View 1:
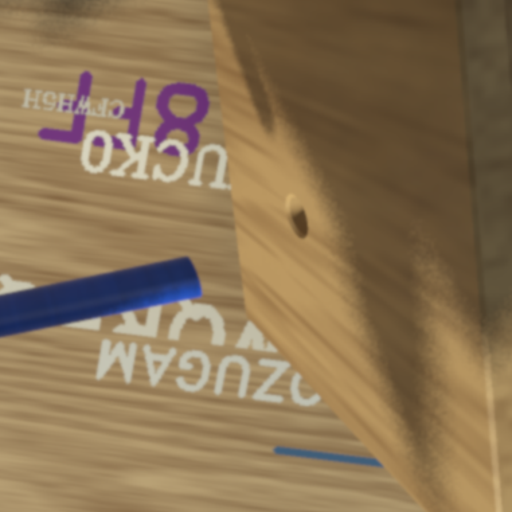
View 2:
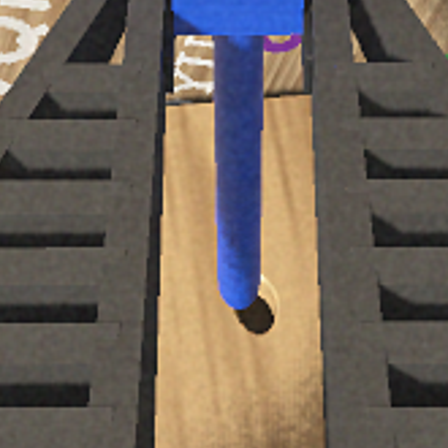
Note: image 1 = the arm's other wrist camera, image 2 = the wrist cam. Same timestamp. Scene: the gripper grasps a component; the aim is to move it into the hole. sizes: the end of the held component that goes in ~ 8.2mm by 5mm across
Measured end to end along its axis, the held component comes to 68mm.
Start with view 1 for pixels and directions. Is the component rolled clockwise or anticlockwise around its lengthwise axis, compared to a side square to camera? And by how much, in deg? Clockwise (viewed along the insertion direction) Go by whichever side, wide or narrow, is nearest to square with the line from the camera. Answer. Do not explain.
Clockwise, 27°
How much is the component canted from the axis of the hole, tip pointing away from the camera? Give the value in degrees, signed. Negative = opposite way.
-1
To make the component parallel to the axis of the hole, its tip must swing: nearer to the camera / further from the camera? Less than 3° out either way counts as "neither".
neither
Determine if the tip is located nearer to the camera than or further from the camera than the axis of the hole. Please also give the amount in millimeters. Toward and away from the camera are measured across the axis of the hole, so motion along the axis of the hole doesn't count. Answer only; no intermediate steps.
Nearer, 5.4 mm
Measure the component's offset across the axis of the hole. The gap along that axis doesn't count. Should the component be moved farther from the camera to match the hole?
Yes
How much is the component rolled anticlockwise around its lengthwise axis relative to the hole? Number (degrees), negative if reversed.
-8
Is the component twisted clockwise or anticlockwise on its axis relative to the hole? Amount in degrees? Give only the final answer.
Clockwise, 8°
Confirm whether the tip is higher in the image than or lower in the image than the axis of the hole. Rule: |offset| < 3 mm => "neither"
Lower
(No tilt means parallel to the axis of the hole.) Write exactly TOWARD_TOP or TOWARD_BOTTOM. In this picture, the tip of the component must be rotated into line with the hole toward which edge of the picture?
TOWARD_BOTTOM
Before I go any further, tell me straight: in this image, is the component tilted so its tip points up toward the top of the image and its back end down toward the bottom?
Yes
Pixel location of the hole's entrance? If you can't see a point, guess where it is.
[296, 216]
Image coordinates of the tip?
[193, 276]
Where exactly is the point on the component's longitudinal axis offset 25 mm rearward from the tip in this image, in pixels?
[10, 313]
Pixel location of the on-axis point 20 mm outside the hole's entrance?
[152, 240]
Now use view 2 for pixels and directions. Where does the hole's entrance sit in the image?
[256, 303]
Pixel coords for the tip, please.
[239, 278]
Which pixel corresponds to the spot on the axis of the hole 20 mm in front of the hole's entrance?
[264, 209]
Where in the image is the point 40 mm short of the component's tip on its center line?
[238, 45]
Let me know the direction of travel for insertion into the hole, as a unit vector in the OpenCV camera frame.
[-0.03, 0.71, 0.70]
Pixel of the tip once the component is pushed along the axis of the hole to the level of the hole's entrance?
[234, 353]
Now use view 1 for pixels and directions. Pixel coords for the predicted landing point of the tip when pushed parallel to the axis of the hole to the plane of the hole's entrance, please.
[316, 255]
